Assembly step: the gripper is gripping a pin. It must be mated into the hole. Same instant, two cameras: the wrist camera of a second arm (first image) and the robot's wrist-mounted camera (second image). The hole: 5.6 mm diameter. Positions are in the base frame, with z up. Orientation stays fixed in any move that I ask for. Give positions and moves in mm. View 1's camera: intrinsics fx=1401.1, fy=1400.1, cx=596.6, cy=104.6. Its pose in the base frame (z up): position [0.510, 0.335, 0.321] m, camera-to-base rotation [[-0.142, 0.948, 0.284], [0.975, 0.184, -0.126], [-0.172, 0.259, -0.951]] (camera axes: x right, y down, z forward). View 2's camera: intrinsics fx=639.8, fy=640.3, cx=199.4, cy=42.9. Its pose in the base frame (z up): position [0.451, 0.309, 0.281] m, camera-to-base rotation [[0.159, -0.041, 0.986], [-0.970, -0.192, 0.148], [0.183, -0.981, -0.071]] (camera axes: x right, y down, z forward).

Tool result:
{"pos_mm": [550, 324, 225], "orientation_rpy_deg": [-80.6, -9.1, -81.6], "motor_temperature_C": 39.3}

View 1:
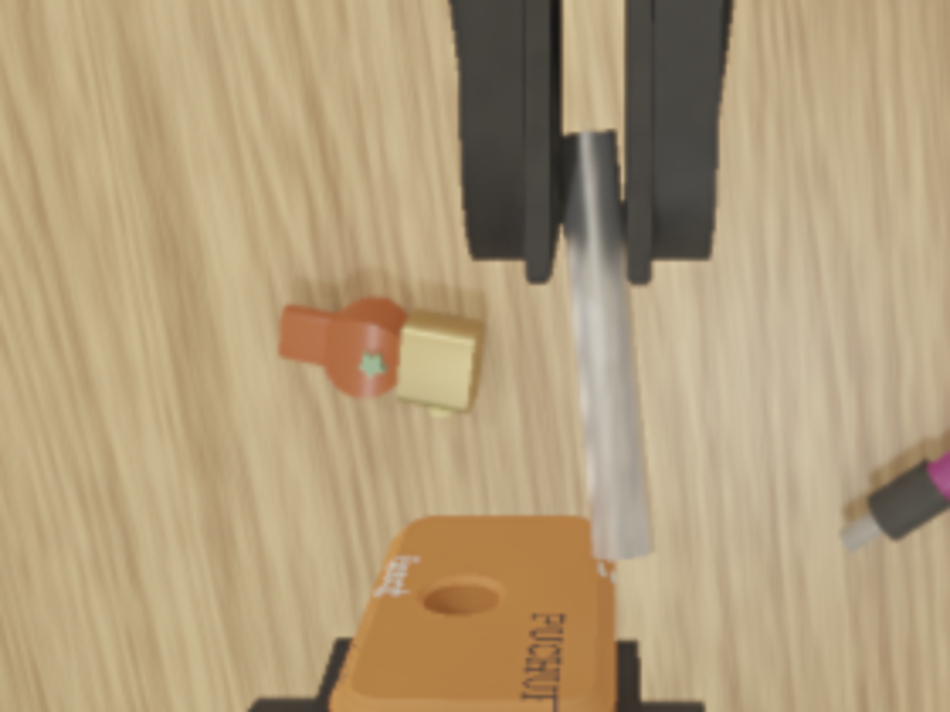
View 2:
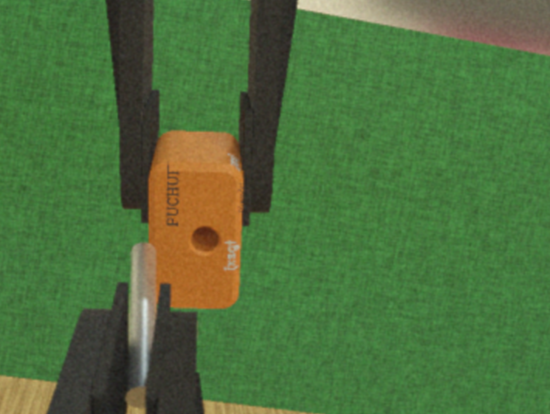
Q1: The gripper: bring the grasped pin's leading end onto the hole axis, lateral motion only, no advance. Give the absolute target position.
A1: [552, 312, 228]
